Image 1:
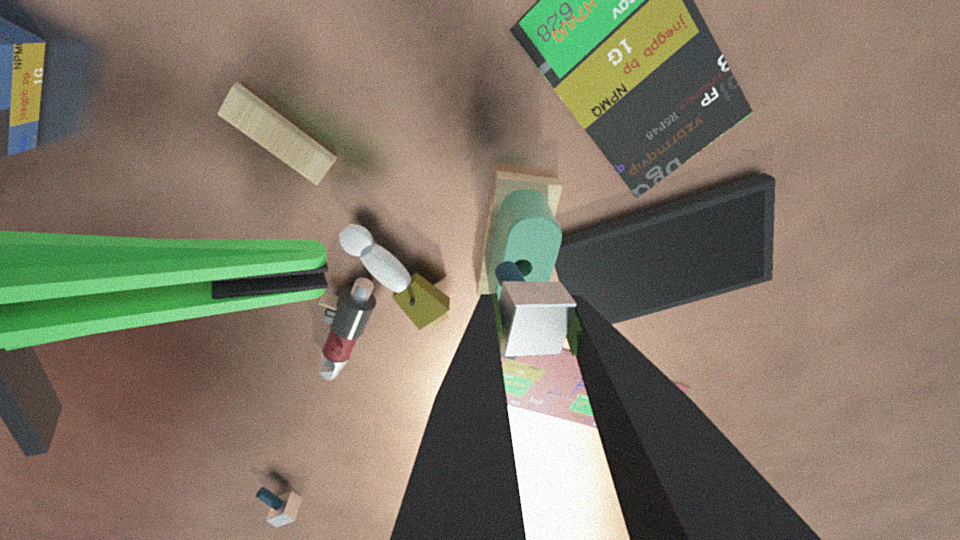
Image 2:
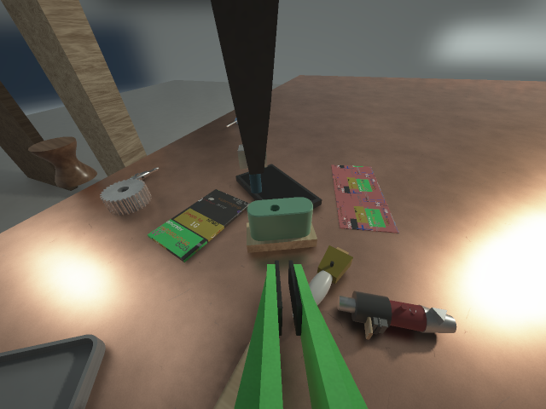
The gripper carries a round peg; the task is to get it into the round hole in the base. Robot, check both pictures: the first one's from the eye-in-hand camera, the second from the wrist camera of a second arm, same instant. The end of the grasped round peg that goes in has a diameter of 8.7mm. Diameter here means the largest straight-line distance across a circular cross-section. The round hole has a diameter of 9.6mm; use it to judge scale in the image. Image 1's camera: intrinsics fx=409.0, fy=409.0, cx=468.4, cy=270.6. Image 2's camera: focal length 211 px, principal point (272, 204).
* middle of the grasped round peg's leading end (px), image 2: (256, 191)
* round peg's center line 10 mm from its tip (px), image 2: (255, 179)
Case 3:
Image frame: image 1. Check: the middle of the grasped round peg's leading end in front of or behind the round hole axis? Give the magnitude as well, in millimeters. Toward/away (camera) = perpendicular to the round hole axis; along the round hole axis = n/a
in front, 19 mm
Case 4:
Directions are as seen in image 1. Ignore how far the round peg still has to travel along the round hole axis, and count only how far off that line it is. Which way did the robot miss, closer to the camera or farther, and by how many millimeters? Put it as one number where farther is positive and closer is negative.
-19 mm
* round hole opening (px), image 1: (522, 268)
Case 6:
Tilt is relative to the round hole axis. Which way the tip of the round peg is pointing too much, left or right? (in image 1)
It points too much to the left.
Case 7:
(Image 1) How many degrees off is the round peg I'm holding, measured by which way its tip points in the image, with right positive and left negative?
-11°
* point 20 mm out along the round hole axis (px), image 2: (274, 190)
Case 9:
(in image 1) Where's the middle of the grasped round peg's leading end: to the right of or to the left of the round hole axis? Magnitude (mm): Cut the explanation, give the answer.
left, 7 mm
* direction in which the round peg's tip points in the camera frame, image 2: [0.06, 0.88, 0.46]
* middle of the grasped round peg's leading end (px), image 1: (506, 271)
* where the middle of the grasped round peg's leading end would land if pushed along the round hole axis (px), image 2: (259, 218)
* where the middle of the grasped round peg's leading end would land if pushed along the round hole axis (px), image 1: (499, 235)
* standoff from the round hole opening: 30 mm
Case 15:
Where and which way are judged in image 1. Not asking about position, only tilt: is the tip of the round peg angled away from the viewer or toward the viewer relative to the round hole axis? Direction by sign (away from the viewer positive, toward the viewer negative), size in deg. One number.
-3
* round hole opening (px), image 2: (274, 207)
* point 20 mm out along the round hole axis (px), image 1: (528, 292)
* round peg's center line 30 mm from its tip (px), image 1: (533, 320)
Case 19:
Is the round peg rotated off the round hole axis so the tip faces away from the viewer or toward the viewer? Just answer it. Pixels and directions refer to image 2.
toward
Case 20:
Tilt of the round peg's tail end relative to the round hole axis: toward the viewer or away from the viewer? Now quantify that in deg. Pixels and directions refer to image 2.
away, 11°
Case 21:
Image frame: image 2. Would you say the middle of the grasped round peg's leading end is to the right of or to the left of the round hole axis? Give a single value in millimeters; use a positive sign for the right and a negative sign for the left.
-15
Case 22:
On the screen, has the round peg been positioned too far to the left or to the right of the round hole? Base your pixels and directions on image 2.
It has been positioned too far to the left.
